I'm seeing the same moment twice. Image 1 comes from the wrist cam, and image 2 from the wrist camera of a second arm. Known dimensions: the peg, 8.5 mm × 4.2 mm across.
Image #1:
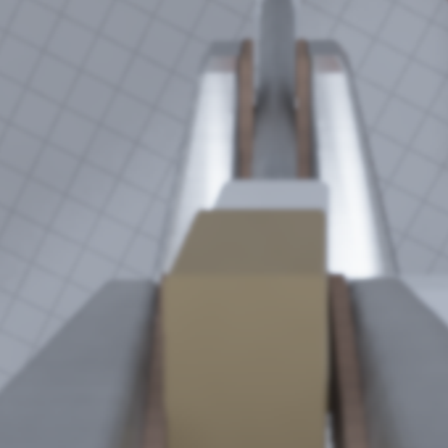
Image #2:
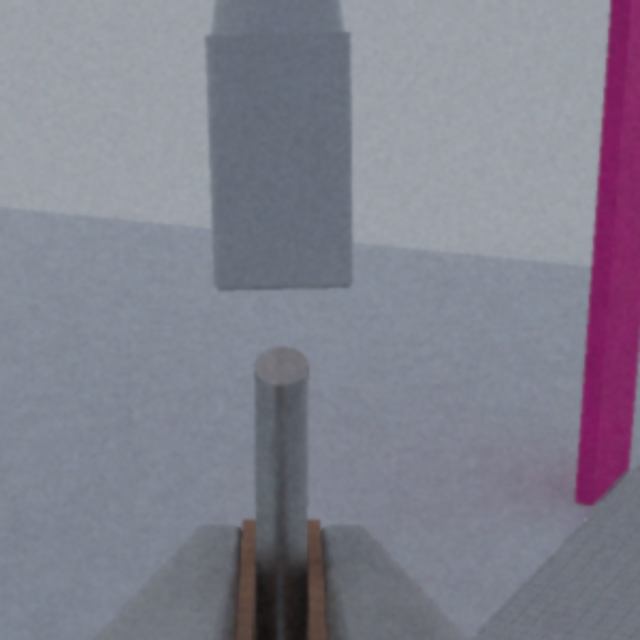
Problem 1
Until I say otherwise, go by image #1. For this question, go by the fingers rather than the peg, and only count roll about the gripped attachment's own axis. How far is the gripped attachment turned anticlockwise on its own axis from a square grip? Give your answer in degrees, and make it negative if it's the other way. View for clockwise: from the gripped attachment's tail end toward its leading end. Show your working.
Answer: Across its leading end, its midline runs from (219, 260) to (330, 261)
Square in the fingers, that would run from (219, 261) to (330, 260)
So it's rolled about 0°
So: 0
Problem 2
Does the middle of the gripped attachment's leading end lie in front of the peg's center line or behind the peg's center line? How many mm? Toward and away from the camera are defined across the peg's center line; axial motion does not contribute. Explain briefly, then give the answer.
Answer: Image #1: leading end at (275, 260), peg at (273, 200)
Image #2: leading end at (283, 278), peg at (281, 365)
Let g be the gap along the axis, d the offset away from image #1's camera, and s the offset to the right in image #1
s ≈ 0.2 mm
In image #1 it looks 5.2 mm out along the axis: 0.32 g + 0.95 d = 5.2
In image #2 it looks 6.2 mm out along the axis: 0.94 g - 0.34 d - 0.01 s = 6.2
Solving: g = 7.6 mm, d = 2.9 mm
So: 2.9 mm behind
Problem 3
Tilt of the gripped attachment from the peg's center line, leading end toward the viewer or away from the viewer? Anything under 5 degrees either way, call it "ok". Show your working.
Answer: If it were straight, the gripped attachment would be seen about 20° from end-on
It's seen about 10° from end-on
Its tail end leans 20 - 10 = 10° toward the viewer, so its leading end points away from the viewer
So: Away
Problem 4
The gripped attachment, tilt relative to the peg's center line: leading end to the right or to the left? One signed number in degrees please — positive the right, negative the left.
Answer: 2
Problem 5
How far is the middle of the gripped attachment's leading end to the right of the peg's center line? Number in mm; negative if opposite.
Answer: 0.2
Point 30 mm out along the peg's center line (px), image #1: (271, 328)
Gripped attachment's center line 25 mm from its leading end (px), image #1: (265, 320)
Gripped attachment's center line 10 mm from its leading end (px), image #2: (280, 133)
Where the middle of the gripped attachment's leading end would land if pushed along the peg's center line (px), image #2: (283, 378)
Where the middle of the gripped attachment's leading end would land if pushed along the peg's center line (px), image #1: (275, 231)
